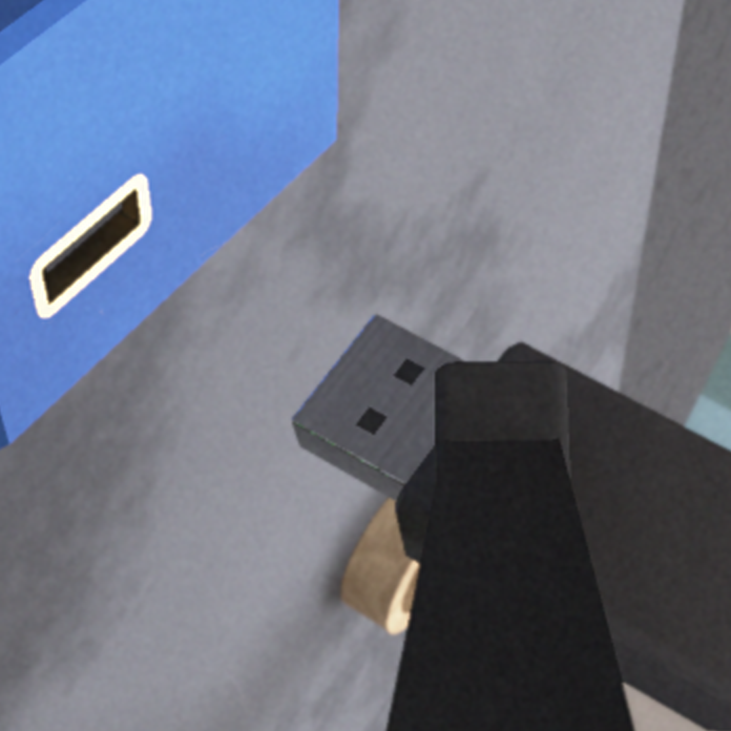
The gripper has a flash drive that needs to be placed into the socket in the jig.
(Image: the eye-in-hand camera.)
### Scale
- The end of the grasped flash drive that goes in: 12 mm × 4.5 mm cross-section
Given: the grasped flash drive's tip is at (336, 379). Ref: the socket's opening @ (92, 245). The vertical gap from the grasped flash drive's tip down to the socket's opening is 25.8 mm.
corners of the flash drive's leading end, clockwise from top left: (374, 311), (381, 340), (297, 447), (288, 419)
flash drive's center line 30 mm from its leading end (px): (653, 553)
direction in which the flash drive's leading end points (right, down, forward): [-0.84, -0.47, 0.28]
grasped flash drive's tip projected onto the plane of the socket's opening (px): (92, 234)
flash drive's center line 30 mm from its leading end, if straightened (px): (650, 565)
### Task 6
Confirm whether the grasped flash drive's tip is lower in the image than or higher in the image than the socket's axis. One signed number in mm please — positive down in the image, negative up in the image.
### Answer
-0.8
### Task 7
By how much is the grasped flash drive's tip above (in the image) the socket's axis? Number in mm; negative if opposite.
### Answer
0.8
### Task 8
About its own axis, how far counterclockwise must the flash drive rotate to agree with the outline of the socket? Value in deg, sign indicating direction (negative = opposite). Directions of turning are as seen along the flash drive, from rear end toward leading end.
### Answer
-10.2
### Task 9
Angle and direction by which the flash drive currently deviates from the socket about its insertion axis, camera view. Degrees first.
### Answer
10.2° counterclockwise
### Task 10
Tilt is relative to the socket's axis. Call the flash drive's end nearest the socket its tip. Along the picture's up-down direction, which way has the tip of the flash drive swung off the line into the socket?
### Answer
Downward
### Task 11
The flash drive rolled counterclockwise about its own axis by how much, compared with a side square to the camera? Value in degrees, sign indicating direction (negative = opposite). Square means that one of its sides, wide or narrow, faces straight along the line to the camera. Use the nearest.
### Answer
-22.7
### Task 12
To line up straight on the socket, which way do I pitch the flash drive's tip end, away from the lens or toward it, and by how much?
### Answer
Toward the lens, 2.8°
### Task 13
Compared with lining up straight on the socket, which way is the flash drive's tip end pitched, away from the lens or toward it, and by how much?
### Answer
Away from the lens, 2.8°
